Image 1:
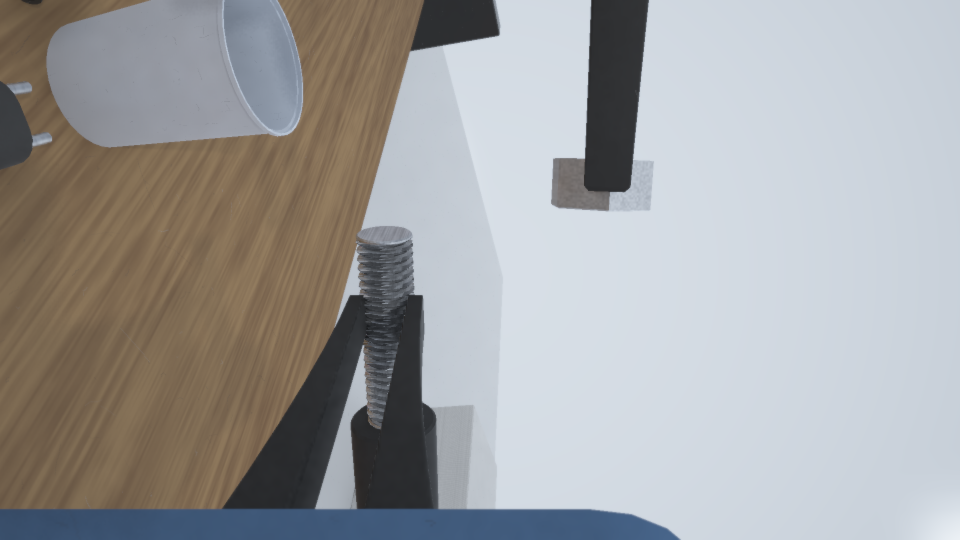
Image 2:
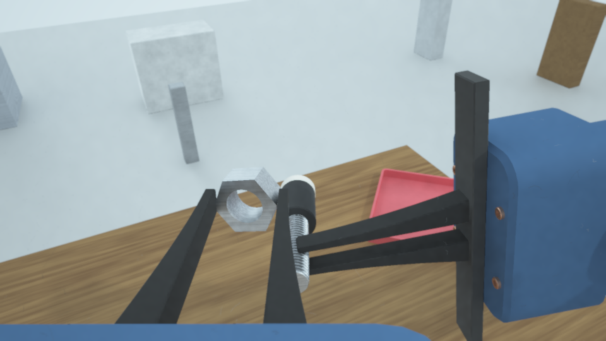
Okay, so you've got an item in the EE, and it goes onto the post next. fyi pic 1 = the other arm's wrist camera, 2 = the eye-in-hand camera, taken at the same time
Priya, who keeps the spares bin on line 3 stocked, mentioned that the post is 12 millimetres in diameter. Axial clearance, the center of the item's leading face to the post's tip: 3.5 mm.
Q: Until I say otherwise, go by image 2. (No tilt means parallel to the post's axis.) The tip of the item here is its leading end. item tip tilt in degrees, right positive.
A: 11.3

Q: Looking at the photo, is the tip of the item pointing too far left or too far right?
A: It's pointing too far right.

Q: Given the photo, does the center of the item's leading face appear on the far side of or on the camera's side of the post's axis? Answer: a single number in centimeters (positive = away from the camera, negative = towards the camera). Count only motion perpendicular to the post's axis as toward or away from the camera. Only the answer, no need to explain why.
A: -4.15

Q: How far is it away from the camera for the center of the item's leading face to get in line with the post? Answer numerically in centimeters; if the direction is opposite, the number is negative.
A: 4.15
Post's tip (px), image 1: (384, 233)
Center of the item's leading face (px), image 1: (598, 208)
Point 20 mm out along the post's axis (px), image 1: (379, 135)
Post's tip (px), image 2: (294, 283)
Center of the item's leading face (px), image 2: (253, 192)
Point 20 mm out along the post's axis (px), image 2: (293, 320)
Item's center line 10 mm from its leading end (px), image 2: (244, 206)
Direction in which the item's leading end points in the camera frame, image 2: [0.20, -0.42, 0.89]
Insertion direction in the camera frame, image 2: [0.00, -0.43, 0.90]
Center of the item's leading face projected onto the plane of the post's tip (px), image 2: (254, 187)
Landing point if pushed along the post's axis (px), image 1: (597, 224)
